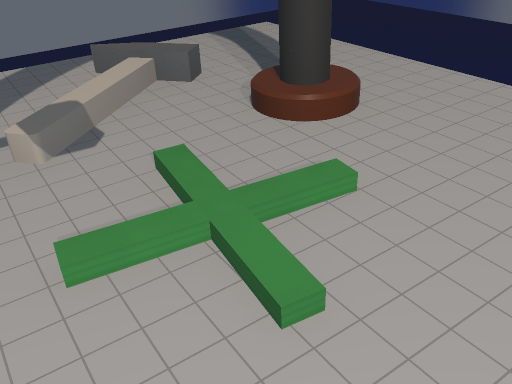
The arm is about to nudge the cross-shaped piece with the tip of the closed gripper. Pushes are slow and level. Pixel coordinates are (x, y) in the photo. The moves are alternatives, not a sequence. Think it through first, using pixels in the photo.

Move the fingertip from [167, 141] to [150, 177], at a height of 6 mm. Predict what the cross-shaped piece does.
Center of mass: [220, 213]
Looking along the push, its line passes 47 mm right of the center of mass.
Pushing on the right turns it counterclockwise.
Answer: It slides, and turns counterclockwise by about 15° (seen from above).

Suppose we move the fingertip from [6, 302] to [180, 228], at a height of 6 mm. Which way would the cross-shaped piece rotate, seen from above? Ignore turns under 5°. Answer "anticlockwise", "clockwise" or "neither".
Center of mass: [220, 213]
Looking along the push, its line passes 2 mm left of the center of mass.
That leaves almost no lever to turn it.
Answer: neither

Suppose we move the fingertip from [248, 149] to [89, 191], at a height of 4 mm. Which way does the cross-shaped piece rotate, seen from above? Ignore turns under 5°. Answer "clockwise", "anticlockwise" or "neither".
Center of mass: [220, 213]
Looking along the push, its line passes 63 mm right of the center of mass.
Pushing on the right turns it counterclockwise.
Answer: anticlockwise

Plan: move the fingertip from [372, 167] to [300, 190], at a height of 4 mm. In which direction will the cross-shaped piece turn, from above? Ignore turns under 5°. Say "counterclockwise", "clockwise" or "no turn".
Center of mass: [220, 213]
The line of the push goes through the center of mass.
That leaves almost no lever to turn it.
Answer: no turn

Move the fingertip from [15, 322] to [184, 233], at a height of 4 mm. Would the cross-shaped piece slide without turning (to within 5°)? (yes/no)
Center of mass: [220, 213]
Looking along the push, its line passes 2 mm left of the center of mass.
The fingertip meets that side 75° from head-on, so it slides along it, and the force ends up left of the center of mass.
That turns it clockwise.
Answer: no
